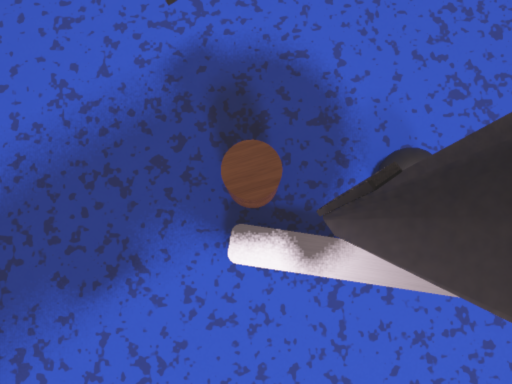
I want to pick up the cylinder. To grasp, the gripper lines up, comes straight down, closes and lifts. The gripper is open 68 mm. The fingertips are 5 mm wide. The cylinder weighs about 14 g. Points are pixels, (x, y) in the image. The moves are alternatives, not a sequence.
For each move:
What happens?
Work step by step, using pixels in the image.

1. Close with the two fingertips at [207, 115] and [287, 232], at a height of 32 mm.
Way in: clear.
The fingers overlap it by 3 mm from their tips.
Width at the pads: 28 mm
Once gripped, the pads press on it head-on.
Weight: about 14 g
Center of mass: [252, 176], 3 mm horizontally from the middle of where it's gripped
The pads can hold that.
Answer: It's held firmly, and lifts cleanly.

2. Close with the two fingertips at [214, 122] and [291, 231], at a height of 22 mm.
Way in: clear.
The fingers overlap it by 14 mm from their tips.
Width at the pads: 28 mm
Once gripped, the pads press on it head-on.
Weight: about 14 g
Center of mass: [252, 176], 0 mm horizontally from the middle of where it's gripped
The pads can hold that.
Answer: It's held firmly, and lifts cleanly.

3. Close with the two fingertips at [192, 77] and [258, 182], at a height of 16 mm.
Way in: a finger hits the cylinder at [264, 175].
Answer: A finger hits the cylinder on the way in.
